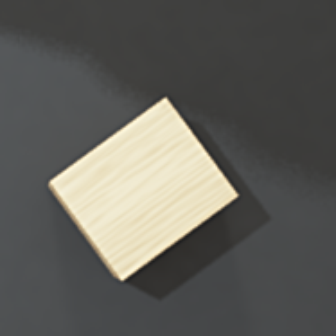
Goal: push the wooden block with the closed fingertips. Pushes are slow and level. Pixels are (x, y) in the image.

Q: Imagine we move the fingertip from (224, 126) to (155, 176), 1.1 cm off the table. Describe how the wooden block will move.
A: It slides along with almost no turn.
